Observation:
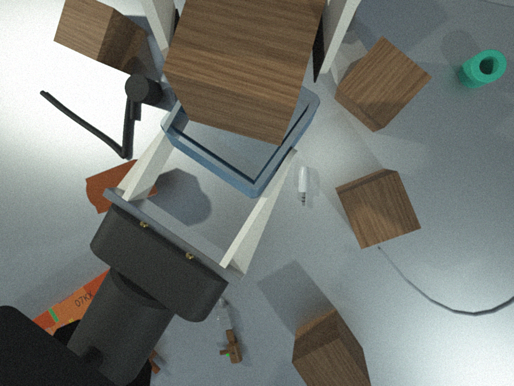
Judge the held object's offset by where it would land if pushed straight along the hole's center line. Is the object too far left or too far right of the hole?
right
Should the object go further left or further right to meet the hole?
left
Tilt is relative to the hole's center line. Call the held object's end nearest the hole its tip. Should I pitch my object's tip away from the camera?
No.
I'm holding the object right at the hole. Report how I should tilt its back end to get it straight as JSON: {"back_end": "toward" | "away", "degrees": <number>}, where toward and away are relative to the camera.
{"back_end": "away", "degrees": 7.1}
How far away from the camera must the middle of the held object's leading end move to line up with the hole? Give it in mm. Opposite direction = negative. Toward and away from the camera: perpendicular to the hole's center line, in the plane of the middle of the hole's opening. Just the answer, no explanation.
-6
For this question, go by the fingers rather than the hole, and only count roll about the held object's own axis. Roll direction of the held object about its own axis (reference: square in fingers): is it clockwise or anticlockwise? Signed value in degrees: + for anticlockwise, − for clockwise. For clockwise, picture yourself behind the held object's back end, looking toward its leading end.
-15.5
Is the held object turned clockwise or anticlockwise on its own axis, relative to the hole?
Anticlockwise
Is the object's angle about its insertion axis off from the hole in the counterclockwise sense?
Yes.
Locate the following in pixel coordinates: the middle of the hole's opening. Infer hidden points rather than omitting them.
[241, 111]
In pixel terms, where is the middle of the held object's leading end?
[248, 90]
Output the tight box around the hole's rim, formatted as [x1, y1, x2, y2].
[169, 50, 310, 179]
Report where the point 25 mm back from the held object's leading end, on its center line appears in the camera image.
[248, 66]
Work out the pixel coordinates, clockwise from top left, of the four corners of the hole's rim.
[229, 50], [310, 100], [254, 179], [169, 122]
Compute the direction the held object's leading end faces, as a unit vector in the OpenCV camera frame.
[-0.02, 0.11, 0.99]
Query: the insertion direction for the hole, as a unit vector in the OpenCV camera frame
[-0.02, 0.24, 0.97]
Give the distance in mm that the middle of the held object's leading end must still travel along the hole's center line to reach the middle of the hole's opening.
13 mm
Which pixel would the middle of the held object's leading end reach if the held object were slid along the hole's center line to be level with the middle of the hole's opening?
[248, 102]
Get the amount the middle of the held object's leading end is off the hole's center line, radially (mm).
7
